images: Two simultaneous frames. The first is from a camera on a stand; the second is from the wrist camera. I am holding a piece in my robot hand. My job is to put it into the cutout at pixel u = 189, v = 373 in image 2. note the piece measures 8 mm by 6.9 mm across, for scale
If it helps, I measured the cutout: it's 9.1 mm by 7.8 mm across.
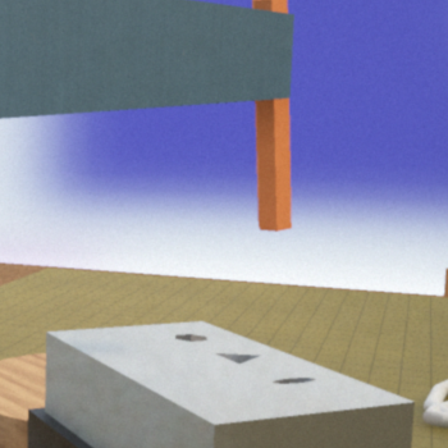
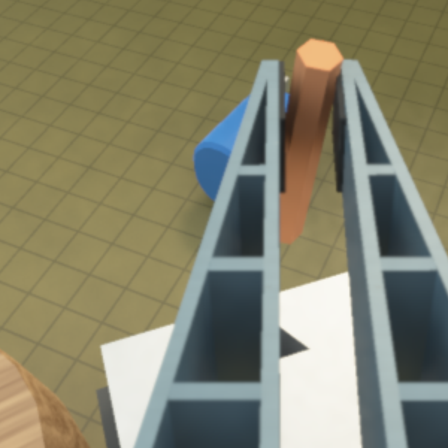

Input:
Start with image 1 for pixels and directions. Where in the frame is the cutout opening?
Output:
[191, 337]

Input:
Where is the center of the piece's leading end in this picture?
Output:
[274, 227]

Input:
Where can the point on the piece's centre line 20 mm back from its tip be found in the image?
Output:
[272, 139]

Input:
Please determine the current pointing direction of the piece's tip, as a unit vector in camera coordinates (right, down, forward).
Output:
[0.08, 0.96, 0.27]

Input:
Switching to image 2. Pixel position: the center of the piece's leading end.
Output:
[283, 228]

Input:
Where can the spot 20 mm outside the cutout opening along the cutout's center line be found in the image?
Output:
[182, 317]

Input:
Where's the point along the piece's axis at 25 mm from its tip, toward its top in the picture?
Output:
[299, 151]

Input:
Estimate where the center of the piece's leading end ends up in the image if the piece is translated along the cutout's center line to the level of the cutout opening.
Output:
[284, 318]

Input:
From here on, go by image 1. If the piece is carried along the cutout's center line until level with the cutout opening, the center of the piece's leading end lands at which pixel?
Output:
[268, 358]

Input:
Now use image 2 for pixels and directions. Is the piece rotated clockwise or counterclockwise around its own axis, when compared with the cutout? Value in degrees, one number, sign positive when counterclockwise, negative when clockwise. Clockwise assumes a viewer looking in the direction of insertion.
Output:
2

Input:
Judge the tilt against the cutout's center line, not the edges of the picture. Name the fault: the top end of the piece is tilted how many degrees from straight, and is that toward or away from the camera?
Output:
7 degrees toward the camera

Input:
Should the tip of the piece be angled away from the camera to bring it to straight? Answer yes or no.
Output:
no

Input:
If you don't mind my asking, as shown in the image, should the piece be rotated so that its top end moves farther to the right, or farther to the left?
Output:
Its top end should move 7° farther to the left.

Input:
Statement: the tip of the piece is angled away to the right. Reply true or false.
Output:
false

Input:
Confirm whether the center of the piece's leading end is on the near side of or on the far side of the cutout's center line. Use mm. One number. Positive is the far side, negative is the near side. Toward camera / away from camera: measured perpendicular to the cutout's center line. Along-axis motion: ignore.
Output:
12

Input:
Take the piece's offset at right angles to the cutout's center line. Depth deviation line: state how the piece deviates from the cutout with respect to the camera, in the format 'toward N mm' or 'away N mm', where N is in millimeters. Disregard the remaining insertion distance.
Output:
away 12 mm
